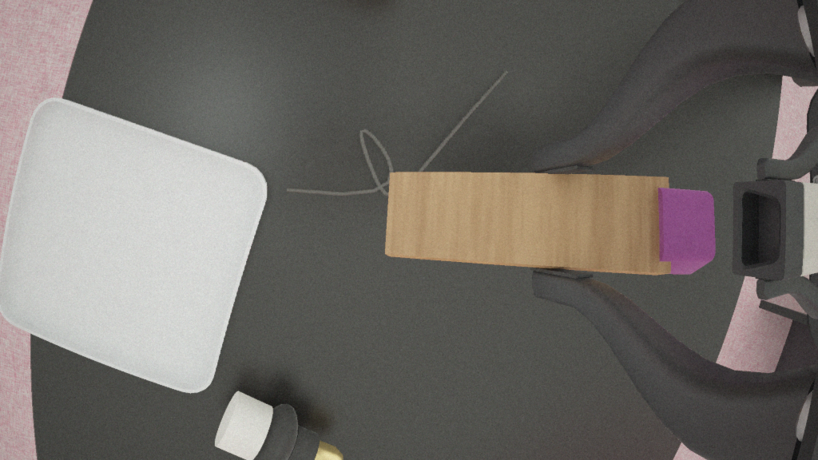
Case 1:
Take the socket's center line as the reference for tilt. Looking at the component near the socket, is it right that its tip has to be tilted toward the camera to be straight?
No
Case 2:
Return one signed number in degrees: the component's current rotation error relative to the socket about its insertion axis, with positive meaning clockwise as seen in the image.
-10
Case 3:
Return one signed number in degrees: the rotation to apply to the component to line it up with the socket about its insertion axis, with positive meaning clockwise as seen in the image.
10
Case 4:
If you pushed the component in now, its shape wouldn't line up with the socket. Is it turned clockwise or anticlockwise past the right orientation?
It's turned anticlockwise past it.
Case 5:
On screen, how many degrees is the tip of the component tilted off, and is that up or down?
4°, down
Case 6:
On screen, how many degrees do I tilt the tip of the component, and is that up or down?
4°, up
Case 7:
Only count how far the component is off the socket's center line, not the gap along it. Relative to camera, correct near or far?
Far
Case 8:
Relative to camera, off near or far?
Near
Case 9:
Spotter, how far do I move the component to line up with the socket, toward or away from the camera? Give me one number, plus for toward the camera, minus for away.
-2.4 mm
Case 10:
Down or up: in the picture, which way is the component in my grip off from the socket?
up
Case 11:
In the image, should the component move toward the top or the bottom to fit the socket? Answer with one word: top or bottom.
bottom
